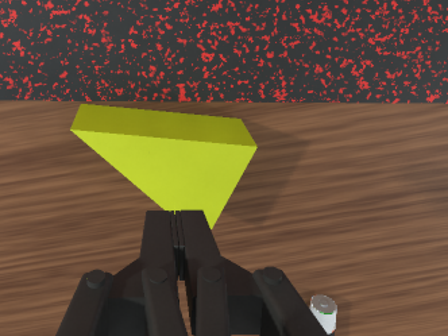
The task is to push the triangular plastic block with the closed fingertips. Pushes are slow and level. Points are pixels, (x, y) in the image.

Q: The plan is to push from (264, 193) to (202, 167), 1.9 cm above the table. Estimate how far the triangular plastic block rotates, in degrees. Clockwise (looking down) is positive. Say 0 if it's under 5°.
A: 0
